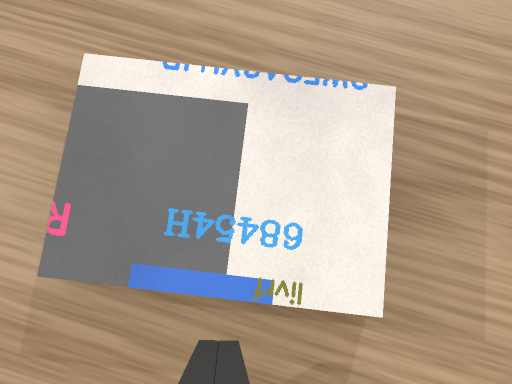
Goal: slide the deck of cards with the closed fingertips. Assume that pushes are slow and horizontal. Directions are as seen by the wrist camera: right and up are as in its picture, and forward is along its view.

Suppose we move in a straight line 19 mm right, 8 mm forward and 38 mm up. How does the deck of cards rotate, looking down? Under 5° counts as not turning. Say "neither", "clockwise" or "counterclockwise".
counterclockwise

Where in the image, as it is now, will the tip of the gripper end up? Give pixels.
[288, 222]
